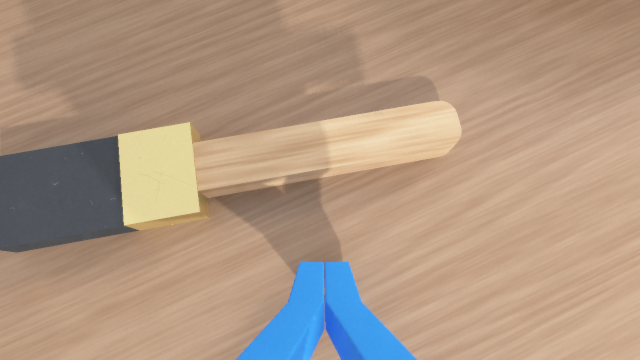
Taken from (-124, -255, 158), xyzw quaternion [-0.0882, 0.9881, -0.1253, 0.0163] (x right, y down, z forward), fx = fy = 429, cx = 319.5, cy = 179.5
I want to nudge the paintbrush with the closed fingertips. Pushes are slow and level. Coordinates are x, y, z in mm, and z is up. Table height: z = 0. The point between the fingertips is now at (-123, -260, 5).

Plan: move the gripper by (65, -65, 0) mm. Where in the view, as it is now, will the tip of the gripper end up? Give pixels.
(190, 77)

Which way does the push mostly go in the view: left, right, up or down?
up

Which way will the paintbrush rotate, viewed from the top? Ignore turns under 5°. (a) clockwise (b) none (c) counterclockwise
c
